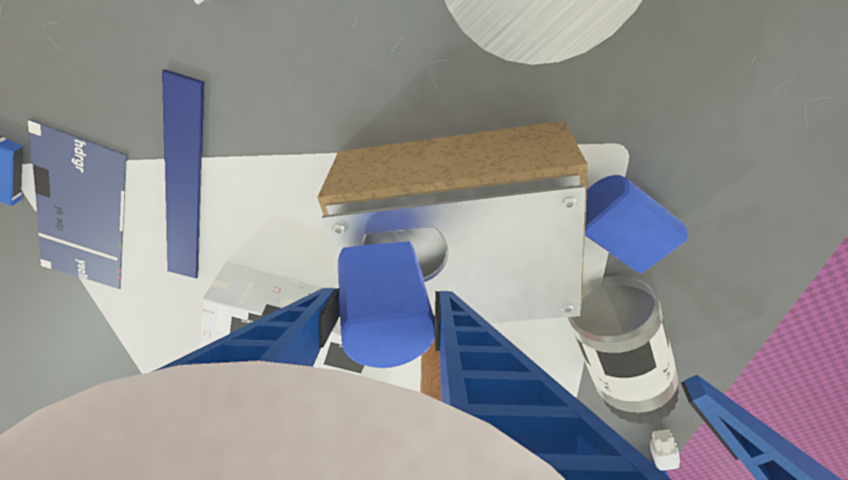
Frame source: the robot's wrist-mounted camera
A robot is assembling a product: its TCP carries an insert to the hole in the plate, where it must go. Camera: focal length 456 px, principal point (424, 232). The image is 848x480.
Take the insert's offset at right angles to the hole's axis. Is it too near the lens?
No

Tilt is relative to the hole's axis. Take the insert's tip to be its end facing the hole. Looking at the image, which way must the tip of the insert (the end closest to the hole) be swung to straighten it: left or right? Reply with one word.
right

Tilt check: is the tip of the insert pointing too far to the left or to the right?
left

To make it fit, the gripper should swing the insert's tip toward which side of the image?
Right

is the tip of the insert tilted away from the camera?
yes

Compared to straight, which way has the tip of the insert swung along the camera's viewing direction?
Away from the camera

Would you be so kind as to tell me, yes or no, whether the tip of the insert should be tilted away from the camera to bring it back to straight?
No

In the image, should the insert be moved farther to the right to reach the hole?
Yes

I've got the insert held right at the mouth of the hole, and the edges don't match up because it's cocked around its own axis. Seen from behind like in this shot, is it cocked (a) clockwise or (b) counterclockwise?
a
